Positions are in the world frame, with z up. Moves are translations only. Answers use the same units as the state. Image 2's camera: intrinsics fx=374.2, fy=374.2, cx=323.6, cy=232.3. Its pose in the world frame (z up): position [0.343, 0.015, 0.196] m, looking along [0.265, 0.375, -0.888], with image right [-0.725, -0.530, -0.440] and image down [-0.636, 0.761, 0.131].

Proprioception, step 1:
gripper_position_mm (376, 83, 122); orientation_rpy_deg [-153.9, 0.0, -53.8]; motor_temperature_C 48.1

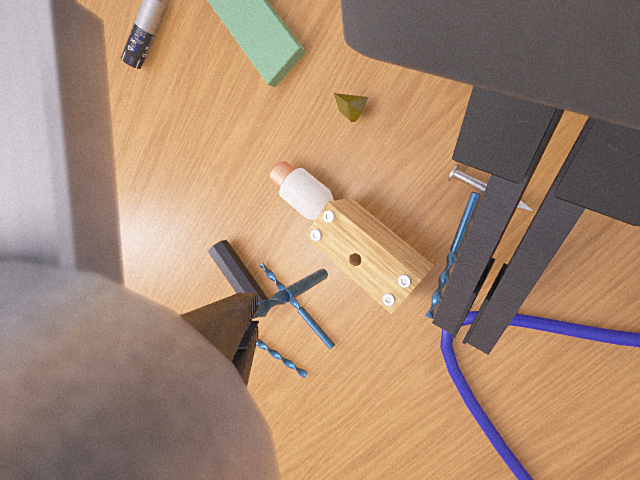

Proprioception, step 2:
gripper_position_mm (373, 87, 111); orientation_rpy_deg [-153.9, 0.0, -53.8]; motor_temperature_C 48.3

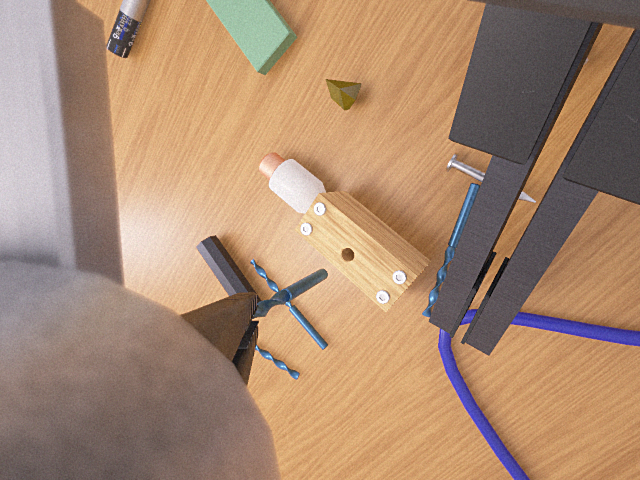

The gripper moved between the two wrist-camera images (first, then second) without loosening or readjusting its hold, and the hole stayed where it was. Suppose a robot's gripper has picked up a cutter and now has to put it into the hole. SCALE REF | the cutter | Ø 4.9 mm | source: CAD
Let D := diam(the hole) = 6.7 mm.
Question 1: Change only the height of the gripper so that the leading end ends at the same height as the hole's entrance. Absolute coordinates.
(373, 87, 85)

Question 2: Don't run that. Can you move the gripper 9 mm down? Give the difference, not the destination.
(0, 0, -9)

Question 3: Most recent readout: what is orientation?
[-153.9, 0.0, -53.8]
